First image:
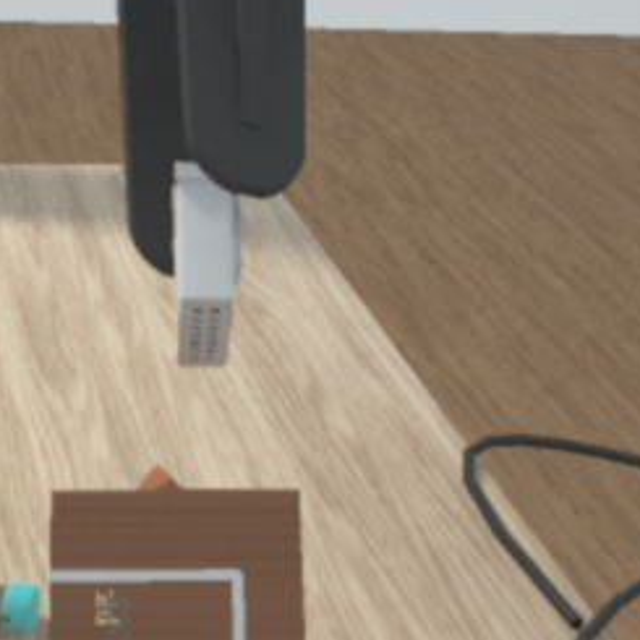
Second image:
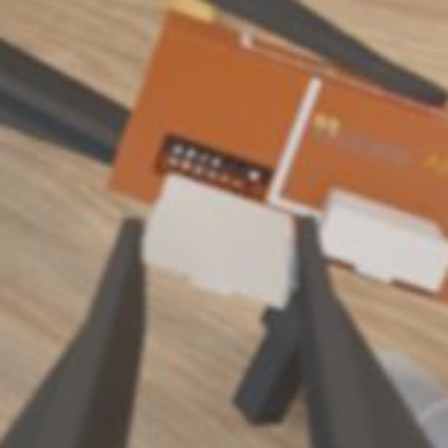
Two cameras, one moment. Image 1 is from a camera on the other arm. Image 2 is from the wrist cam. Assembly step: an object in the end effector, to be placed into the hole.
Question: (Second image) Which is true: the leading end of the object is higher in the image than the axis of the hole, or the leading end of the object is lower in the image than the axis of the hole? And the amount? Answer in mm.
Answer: 0.4 mm higher
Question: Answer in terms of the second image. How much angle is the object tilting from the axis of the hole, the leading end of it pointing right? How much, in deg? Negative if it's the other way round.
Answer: 0
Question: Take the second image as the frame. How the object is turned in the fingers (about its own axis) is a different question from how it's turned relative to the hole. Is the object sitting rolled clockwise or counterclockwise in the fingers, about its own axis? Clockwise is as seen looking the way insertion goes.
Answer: Clockwise
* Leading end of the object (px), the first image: [204, 335]
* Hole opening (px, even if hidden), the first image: [216, 534]
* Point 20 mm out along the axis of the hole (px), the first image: [213, 376]
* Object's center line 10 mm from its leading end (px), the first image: [202, 262]
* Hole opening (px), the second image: [213, 171]
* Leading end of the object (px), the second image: [222, 216]
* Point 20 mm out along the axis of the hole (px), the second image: [211, 207]
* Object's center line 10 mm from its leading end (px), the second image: [221, 238]
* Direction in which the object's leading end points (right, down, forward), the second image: [0.01, -0.22, 0.97]
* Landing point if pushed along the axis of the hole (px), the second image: [224, 168]
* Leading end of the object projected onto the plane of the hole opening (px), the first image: [208, 538]
